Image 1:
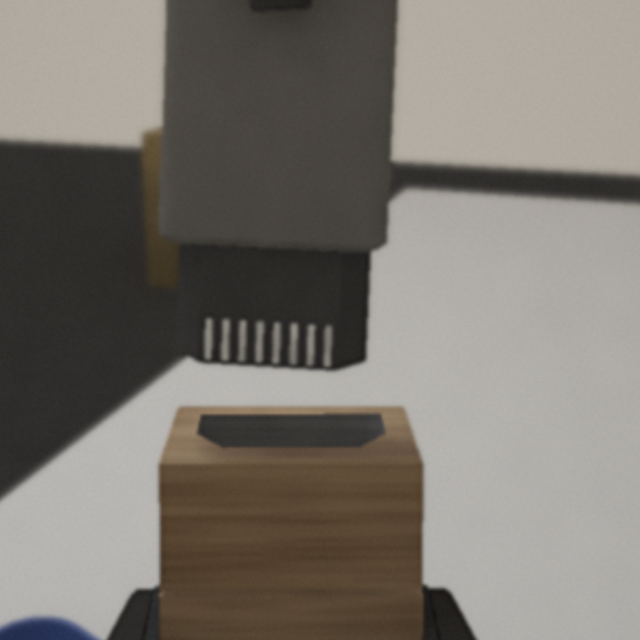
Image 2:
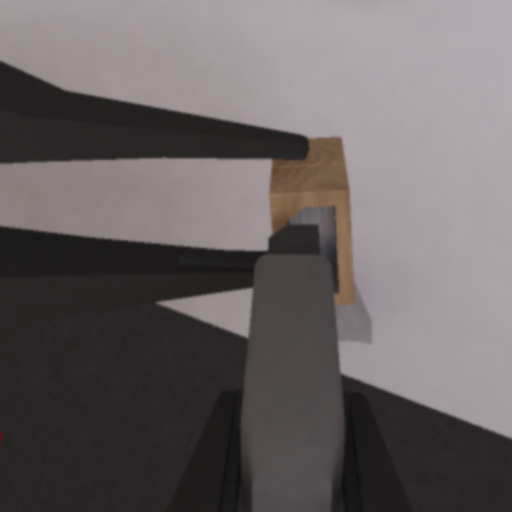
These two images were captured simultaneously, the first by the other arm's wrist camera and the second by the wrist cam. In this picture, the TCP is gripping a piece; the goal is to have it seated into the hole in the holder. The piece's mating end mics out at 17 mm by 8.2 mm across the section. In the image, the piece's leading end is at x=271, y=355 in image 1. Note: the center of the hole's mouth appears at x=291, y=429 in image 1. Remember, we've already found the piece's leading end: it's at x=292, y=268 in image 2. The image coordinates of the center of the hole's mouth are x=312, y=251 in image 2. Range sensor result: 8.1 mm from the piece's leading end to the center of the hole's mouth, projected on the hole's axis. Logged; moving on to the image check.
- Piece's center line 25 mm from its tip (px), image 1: x=282, y=74
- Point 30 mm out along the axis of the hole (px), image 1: x=290, y=107
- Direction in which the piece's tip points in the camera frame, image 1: [-0.04, 1.00, 0.07]
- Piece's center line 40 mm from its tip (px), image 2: x=291, y=466
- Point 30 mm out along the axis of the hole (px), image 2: x=316, y=362
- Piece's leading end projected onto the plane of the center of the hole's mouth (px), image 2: x=293, y=243
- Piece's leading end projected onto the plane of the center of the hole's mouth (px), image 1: x=271, y=443

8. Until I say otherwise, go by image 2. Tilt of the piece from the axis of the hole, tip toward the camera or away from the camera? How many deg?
Toward, 2 deg

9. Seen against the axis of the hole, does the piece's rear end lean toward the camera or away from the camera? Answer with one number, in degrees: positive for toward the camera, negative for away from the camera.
-2

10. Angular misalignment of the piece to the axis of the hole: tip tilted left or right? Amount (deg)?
0 deg

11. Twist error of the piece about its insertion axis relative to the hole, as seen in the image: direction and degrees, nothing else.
clockwise 4°

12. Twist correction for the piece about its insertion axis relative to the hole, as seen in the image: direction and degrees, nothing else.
counterclockwise 4°

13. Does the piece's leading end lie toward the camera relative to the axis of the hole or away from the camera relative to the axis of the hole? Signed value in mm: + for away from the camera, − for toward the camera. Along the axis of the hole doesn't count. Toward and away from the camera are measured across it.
-1.6
